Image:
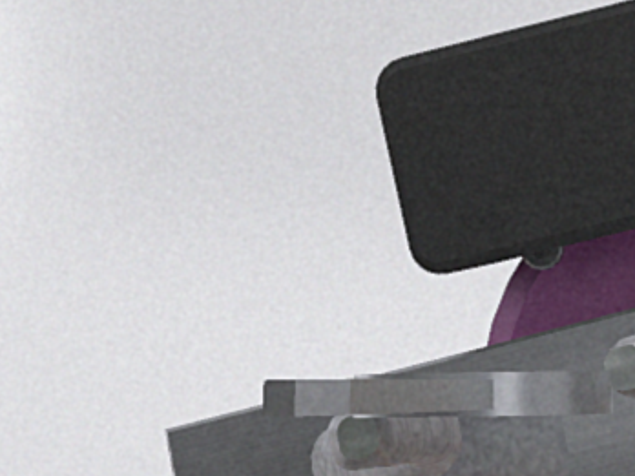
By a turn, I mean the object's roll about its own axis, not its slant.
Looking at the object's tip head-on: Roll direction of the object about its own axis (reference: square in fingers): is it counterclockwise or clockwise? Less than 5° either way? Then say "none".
clockwise

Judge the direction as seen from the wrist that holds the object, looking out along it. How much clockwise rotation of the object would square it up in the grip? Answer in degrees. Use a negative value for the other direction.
13
